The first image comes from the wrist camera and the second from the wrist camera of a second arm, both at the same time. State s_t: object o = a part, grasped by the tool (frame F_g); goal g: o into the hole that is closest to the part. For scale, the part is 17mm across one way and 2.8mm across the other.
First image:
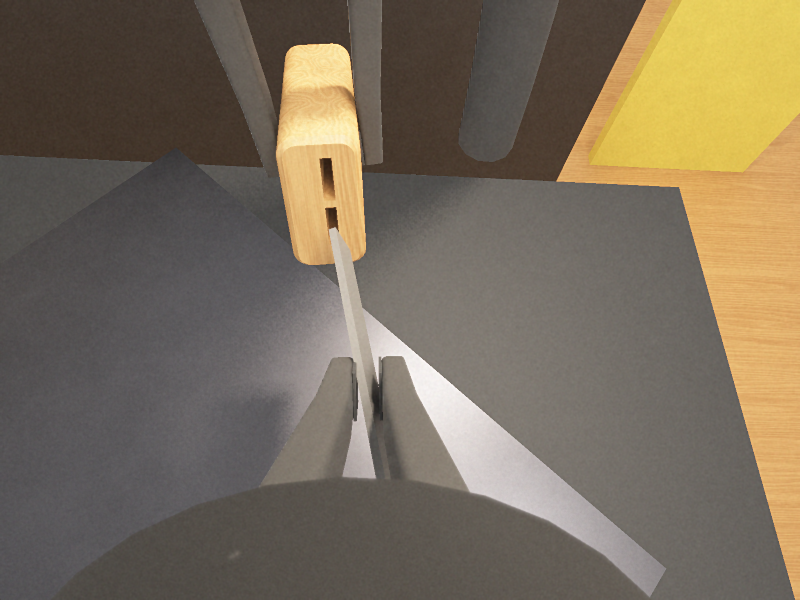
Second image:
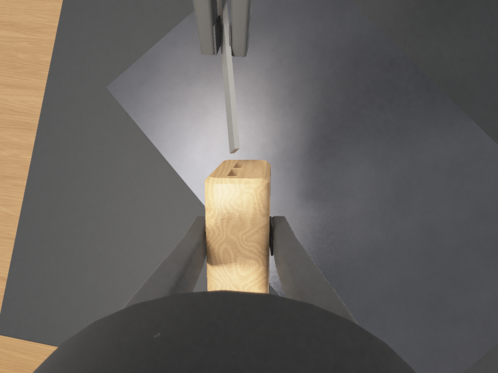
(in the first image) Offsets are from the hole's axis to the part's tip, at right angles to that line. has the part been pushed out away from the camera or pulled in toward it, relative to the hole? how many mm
pushed out away from the camera, 1 mm
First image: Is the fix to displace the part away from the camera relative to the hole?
No
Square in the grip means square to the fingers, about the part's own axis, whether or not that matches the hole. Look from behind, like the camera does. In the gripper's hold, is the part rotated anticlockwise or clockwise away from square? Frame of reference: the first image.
It's rotated anticlockwise by 16 degrees.
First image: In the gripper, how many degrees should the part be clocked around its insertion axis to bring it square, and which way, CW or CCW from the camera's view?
16° CW
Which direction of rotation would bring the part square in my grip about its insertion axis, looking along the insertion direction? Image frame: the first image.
Clockwise
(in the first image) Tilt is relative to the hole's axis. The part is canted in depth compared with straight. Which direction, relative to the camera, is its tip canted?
Toward the camera
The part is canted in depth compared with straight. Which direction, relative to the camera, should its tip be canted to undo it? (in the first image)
Away from the camera
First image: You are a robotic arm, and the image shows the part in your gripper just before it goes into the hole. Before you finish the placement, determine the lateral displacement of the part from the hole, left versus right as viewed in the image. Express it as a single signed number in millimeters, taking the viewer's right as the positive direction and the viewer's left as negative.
+2 mm
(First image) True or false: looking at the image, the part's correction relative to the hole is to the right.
False
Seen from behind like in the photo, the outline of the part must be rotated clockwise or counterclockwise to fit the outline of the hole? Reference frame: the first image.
clockwise
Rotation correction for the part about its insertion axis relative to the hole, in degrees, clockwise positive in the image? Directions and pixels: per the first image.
+17
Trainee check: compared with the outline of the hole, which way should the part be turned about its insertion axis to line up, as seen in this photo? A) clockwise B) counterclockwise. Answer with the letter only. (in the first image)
A
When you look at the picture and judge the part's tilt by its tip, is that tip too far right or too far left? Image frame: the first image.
The tip is too far left.
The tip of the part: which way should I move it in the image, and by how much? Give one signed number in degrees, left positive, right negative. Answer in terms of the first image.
-7°
